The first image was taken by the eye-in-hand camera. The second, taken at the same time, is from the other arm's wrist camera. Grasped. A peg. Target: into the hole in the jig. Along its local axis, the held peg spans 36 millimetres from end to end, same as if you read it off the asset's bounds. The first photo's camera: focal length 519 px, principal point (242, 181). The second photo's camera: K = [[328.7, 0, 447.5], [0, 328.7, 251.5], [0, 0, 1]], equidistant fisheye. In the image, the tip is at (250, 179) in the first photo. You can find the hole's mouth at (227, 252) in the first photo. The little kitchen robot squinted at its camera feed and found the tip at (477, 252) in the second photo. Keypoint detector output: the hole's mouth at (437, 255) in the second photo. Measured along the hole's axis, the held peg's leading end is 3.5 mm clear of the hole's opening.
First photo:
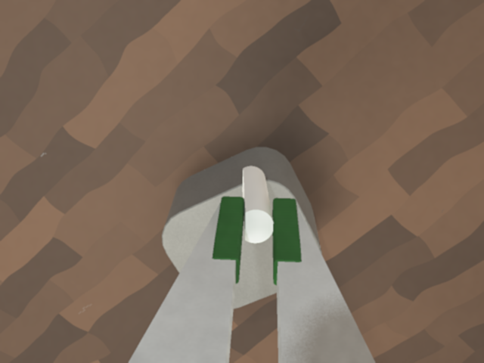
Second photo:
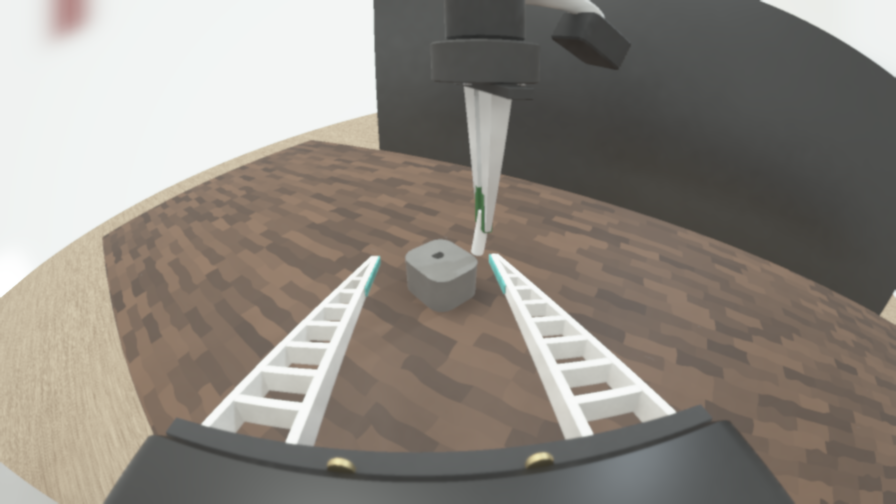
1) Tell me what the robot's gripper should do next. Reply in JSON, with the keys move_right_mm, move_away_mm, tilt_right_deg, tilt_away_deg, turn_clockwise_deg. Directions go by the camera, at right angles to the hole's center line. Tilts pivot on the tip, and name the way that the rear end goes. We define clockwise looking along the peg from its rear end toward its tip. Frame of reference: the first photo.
{"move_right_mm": -6.2, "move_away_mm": 29.7, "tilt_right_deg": -2, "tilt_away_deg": 5, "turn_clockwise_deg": -28}
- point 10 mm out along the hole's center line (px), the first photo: (225, 268)
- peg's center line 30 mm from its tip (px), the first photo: (254, 217)
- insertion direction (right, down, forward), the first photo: [0.03, -0.42, 0.91]
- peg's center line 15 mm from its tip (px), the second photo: (480, 235)
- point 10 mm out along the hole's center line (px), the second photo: (437, 244)
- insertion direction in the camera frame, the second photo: [-0.01, 0.83, 0.56]
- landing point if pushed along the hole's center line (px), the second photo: (477, 255)
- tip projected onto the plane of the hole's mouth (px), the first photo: (251, 175)
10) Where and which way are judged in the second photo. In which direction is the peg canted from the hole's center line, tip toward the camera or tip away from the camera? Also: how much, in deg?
away, 1 degree
